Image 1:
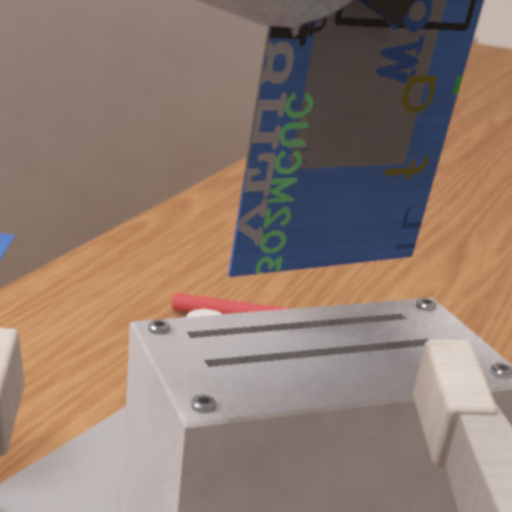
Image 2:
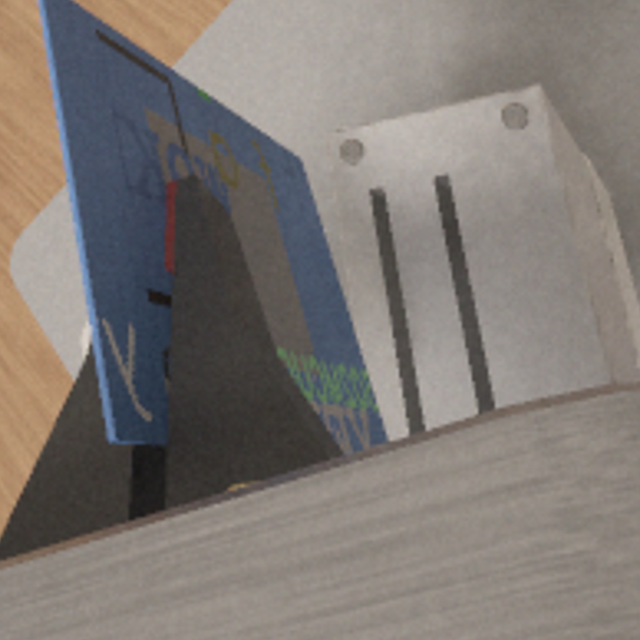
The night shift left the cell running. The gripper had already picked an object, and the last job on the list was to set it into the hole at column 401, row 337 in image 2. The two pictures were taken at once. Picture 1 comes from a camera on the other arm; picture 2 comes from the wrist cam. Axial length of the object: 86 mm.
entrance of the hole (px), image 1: (300, 325)
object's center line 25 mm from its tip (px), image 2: (287, 272)
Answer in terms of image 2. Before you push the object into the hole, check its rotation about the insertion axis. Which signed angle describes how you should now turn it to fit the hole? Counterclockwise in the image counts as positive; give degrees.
-11°
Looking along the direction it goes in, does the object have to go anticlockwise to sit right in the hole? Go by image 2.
No
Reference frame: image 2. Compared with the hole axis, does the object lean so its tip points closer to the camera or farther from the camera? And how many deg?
1° closer
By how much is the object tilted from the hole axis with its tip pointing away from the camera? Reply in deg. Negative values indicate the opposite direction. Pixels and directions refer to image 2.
-1
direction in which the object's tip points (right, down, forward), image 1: [-0.12, 0.85, 0.52]
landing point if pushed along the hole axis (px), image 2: (362, 301)
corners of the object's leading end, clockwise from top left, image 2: (299, 167), (304, 165), (390, 445), (385, 447)
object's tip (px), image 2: (341, 295)
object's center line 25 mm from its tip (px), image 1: (348, 163)
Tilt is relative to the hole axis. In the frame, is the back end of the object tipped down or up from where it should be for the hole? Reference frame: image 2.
up
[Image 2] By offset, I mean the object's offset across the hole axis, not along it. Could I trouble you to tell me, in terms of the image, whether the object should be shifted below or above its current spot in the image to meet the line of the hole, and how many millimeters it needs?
Below, 4.7 mm
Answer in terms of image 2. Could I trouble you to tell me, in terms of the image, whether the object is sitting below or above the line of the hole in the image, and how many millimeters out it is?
Above, 4.7 mm
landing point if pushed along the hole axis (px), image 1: (317, 310)
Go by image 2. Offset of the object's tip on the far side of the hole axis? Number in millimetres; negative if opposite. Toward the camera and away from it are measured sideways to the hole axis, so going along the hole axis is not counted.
+8.5
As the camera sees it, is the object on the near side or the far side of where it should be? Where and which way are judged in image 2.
the far side
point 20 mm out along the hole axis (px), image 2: (367, 330)
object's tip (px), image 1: (325, 266)
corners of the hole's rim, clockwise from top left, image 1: (186, 331), (401, 313), (407, 319), (190, 338)
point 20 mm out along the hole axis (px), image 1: (313, 247)
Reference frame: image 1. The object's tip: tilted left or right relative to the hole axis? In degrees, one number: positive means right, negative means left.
-3
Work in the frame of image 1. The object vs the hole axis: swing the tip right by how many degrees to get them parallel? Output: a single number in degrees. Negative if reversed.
+3
